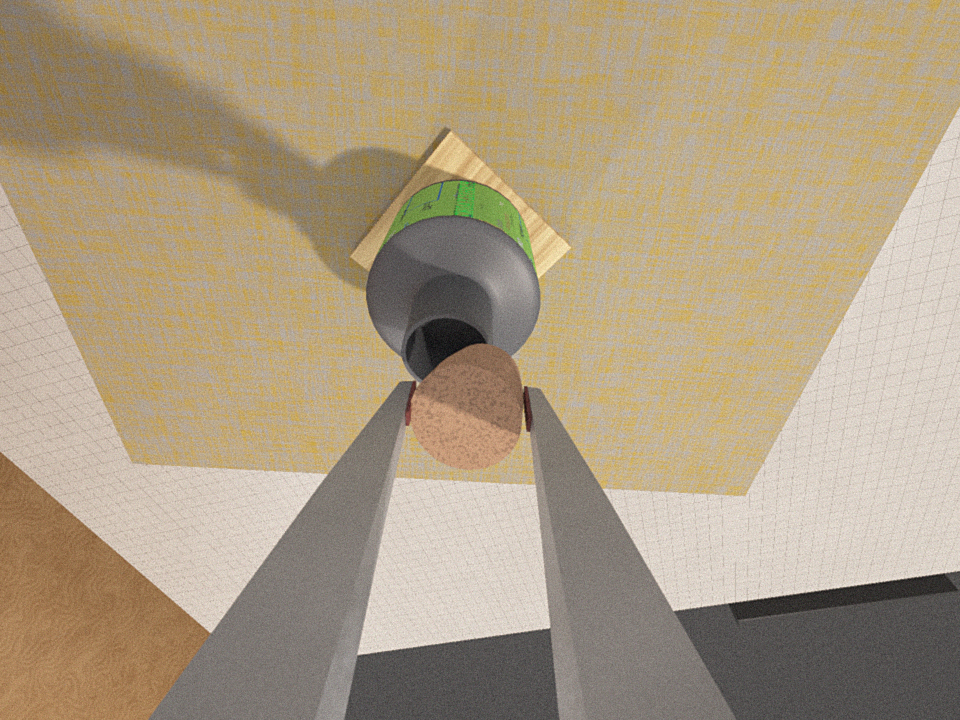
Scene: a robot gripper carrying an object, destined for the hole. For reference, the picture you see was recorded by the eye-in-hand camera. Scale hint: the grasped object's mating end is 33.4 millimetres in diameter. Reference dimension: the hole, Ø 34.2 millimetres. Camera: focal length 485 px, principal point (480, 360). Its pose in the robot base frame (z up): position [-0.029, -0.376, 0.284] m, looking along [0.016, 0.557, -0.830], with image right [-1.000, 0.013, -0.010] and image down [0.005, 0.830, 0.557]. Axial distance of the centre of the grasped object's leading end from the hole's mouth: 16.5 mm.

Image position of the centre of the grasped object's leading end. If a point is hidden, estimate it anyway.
(483, 379)

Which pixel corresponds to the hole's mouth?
(447, 354)

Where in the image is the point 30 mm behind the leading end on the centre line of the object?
(468, 410)

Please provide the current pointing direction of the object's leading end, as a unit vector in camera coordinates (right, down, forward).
[0.17, -0.30, 0.94]

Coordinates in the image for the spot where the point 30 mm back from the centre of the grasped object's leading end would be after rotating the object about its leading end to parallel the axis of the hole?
(483, 433)

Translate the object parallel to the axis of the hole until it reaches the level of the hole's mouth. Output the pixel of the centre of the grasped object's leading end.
(483, 355)

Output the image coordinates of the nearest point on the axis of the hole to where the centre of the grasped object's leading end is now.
(444, 378)

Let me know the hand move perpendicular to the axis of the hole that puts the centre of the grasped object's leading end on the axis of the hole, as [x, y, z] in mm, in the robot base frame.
[14.9, -0.4, 0.0]

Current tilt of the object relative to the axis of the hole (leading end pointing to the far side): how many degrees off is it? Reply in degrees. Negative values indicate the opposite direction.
16

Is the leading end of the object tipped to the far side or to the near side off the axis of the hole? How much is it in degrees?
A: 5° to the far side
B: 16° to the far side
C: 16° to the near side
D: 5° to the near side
B

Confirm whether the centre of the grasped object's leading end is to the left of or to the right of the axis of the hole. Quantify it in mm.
right, 14.9 mm

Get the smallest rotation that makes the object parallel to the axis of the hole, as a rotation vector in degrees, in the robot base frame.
[-16, -9, 0]

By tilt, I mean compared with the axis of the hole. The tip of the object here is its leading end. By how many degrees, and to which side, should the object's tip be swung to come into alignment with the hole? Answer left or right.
10 degrees, left

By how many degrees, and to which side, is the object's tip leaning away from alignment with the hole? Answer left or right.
10 degrees, right

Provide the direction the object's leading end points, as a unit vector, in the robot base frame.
[-0.15, 0.28, -0.95]
